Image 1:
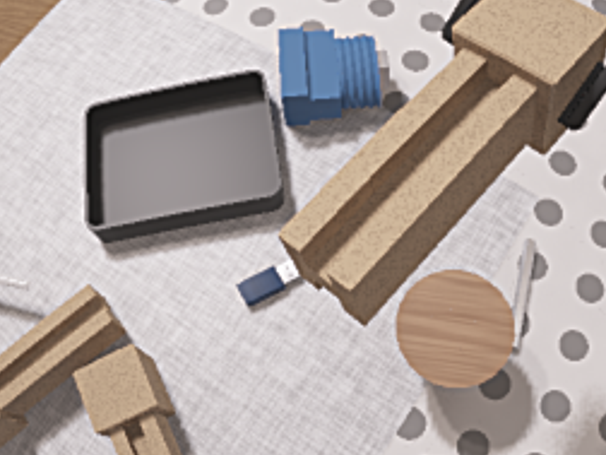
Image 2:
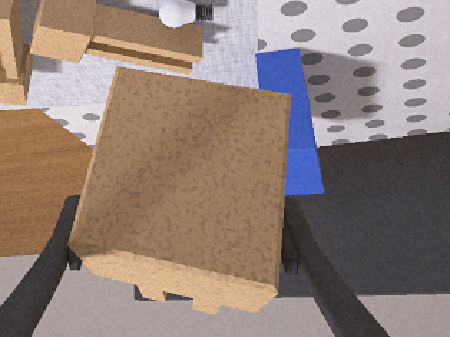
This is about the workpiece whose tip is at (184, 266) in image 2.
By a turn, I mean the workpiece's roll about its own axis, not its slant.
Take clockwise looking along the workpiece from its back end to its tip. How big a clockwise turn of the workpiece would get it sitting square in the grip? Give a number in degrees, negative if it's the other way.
-11
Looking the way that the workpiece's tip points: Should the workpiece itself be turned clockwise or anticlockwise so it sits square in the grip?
anticlockwise
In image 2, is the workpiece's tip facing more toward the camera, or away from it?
away
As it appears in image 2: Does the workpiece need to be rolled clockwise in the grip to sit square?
no
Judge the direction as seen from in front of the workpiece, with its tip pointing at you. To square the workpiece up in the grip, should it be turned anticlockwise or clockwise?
clockwise
